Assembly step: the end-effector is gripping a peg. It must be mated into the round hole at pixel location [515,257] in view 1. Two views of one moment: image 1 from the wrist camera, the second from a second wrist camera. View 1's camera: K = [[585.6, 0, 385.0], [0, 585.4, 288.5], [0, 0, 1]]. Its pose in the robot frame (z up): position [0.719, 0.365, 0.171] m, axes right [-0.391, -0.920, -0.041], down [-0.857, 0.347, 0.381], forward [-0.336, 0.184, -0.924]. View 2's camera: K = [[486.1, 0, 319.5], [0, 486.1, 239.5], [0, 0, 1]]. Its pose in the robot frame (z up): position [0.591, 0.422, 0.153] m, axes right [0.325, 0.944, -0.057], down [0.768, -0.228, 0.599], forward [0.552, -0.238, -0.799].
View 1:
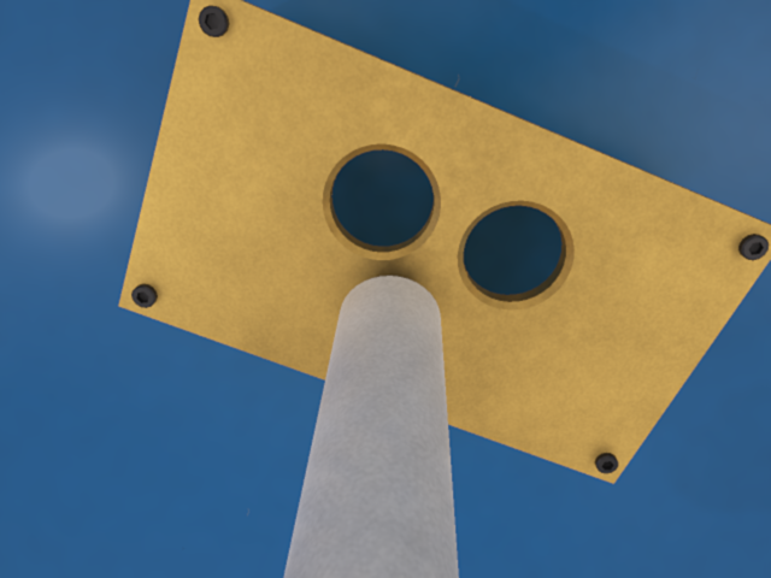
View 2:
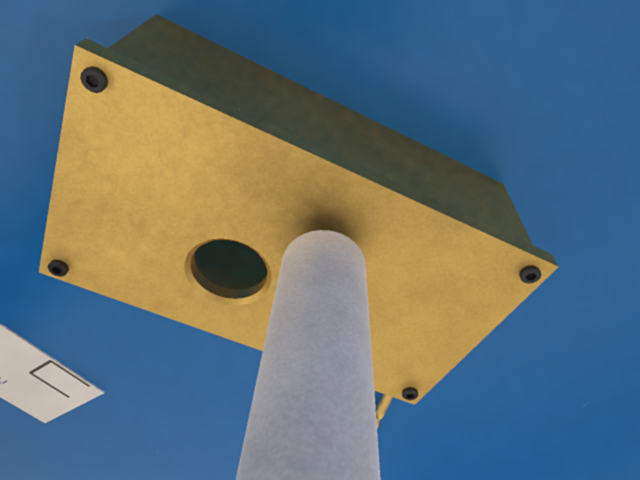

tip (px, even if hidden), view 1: (390, 315)
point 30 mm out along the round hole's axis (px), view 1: (543, 313)
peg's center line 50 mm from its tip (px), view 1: (377, 492)
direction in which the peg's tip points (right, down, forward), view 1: [0.04, -0.49, 0.87]
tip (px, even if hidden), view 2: (323, 263)
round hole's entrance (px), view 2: (228, 273)
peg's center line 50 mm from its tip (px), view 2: (313, 410)
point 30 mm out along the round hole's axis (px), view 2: (202, 353)
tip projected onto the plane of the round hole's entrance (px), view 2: (324, 249)
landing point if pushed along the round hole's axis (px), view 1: (391, 305)
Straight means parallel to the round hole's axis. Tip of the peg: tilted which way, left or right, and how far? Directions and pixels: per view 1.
2° to the right
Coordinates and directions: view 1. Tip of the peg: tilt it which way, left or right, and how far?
2° to the left
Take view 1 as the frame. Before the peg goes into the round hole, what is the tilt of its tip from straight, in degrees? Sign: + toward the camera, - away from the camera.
+7°
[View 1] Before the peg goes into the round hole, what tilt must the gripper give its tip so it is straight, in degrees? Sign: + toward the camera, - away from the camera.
-7°
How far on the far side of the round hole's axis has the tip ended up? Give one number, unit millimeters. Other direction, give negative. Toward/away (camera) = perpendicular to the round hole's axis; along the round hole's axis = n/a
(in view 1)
6.4
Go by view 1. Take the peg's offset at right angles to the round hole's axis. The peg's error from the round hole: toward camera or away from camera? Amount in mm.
Away from camera, 6.4 mm.
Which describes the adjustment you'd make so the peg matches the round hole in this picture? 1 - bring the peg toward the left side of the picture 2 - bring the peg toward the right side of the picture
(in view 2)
1
